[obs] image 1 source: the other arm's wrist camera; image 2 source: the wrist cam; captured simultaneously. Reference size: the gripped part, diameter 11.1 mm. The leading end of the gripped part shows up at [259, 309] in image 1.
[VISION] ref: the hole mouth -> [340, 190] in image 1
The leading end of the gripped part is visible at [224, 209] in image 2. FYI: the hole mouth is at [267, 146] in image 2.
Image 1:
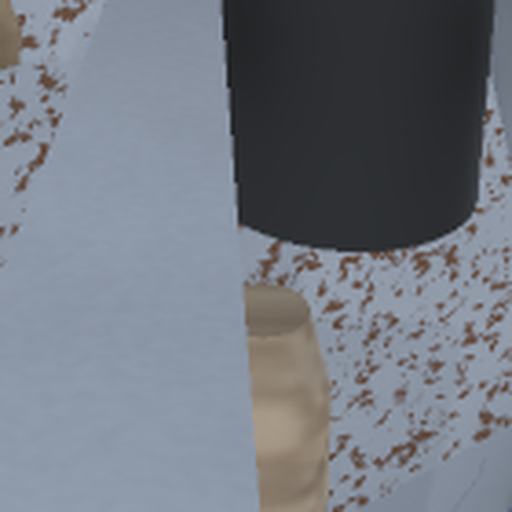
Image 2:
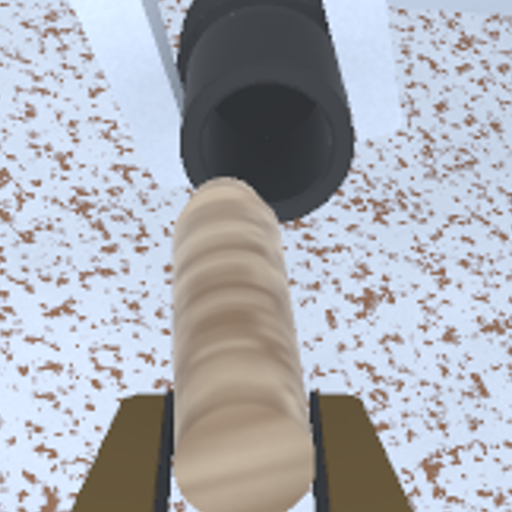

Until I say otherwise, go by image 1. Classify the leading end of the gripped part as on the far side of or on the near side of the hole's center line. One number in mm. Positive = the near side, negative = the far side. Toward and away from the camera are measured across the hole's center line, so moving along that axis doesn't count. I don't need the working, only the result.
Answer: -1
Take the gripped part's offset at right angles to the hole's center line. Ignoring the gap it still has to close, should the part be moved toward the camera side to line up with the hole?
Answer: Yes
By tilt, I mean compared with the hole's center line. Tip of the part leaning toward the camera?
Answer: Yes
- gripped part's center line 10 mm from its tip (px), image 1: [258, 422]
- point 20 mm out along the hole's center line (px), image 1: [324, 429]
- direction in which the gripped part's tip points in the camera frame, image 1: [-0.01, -0.95, -0.33]
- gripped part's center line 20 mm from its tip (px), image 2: [231, 302]
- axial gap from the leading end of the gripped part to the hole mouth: 11 mm
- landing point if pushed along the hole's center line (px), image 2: [225, 170]
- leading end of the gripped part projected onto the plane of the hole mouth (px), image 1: [266, 177]
